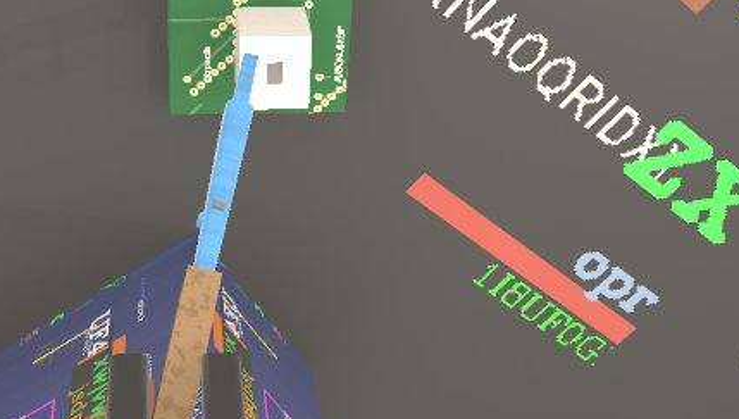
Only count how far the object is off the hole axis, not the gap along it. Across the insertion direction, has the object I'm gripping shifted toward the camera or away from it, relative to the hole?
It has shifted toward the camera.
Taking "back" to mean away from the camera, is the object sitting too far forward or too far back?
too far forward
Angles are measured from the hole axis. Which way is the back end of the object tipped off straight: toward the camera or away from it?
The back end is tipped away from the camera.
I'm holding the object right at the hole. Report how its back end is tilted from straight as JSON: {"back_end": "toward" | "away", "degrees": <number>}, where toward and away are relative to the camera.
{"back_end": "away", "degrees": 16}
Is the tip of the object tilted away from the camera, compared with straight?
No
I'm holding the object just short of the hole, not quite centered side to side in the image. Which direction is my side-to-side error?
Leftward.
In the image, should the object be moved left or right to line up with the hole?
Right
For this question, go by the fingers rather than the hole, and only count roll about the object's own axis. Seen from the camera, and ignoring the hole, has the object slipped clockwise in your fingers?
Yes
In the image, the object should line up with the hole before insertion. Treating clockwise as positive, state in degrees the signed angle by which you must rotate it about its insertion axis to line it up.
-12°
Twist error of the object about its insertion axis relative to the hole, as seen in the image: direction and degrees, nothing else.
clockwise 12°
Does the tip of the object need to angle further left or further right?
Further left
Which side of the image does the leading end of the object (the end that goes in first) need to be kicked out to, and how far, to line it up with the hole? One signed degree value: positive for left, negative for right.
14°
